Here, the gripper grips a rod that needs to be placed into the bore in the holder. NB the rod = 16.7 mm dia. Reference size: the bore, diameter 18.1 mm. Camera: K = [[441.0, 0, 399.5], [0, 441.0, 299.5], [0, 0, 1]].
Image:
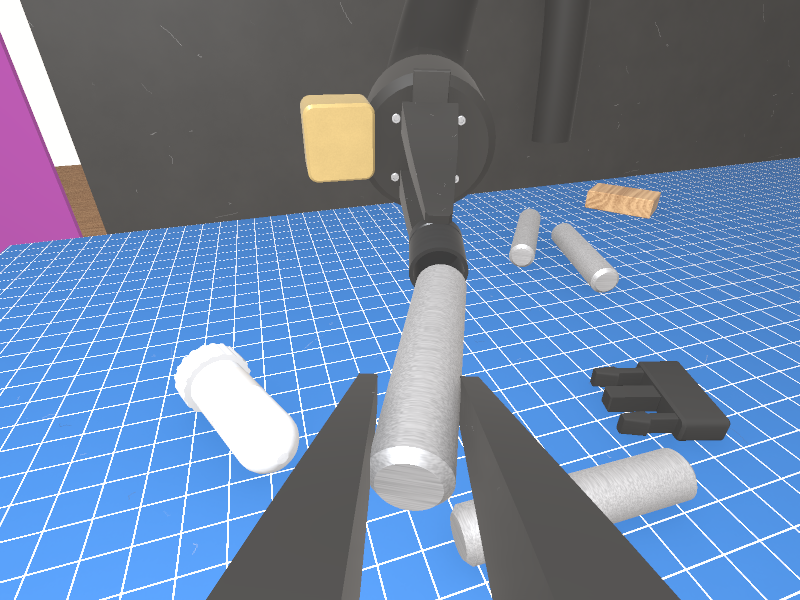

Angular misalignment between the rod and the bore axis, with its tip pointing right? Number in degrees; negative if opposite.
+7

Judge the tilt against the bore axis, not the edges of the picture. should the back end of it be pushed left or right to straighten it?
right

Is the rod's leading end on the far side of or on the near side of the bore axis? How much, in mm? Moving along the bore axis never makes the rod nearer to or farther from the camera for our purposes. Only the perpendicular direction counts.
2.5 mm to the near side

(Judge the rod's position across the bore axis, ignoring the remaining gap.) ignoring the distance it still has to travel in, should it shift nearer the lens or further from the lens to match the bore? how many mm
further from the lens, 2.5 mm

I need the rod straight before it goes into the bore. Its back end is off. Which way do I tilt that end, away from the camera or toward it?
Away from the camera.

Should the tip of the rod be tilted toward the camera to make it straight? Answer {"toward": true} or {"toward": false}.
{"toward": true}
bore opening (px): (438, 272)
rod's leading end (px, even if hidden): (441, 284)
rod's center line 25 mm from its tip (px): (434, 325)
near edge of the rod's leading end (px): (440, 267)
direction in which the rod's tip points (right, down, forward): [0.16, -0.49, 0.86]
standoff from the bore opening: 10.5 mm
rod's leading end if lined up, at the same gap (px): (440, 290)
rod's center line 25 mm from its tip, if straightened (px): (446, 335)
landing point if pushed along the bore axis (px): (439, 266)
